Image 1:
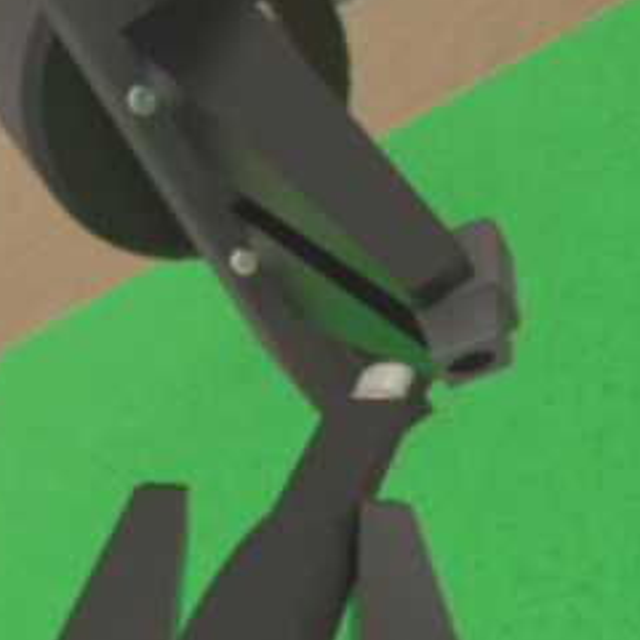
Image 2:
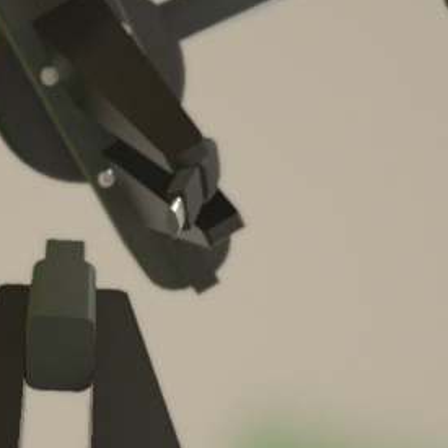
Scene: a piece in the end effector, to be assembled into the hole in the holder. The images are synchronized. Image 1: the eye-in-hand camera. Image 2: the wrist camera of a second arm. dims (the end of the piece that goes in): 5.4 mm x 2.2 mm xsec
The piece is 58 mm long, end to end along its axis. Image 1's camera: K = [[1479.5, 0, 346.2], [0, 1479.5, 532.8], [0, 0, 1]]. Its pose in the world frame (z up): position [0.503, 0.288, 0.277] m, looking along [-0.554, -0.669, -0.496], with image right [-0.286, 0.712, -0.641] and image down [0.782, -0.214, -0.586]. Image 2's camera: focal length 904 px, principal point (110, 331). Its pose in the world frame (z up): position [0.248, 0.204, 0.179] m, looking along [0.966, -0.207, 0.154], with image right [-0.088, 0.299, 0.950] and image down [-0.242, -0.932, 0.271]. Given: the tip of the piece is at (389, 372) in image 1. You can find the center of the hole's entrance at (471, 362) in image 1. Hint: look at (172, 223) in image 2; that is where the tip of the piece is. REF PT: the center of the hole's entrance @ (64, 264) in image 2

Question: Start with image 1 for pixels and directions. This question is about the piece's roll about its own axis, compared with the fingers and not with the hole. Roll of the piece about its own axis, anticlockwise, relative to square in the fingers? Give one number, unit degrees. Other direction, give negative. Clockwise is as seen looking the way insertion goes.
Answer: 14.2

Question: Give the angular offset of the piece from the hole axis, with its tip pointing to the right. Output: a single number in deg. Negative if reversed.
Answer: 13.6

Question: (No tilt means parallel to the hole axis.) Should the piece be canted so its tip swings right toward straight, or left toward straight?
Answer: Left

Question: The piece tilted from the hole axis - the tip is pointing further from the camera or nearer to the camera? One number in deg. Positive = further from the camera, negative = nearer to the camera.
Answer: 8.8

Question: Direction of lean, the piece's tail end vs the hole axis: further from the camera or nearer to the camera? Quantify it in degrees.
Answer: Nearer, 8.8°

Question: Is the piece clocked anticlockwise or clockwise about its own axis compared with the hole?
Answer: Clockwise

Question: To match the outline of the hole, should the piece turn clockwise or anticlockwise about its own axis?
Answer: Anticlockwise

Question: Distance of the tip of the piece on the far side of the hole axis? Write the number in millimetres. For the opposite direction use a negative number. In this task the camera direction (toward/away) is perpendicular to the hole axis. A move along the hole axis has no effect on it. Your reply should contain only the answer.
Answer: -16.0

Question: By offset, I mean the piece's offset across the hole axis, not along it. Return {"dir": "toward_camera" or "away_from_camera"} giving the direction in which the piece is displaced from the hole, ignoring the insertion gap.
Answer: {"dir": "toward_camera"}
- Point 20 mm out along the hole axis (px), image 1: (480, 470)
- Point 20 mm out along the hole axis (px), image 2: (67, 207)
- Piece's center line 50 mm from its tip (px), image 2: (202, 164)
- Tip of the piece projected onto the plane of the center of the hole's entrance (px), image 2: (183, 287)
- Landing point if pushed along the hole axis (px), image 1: (387, 255)

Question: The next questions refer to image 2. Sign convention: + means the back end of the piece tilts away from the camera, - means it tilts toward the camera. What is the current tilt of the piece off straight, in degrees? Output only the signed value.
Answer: +11.4
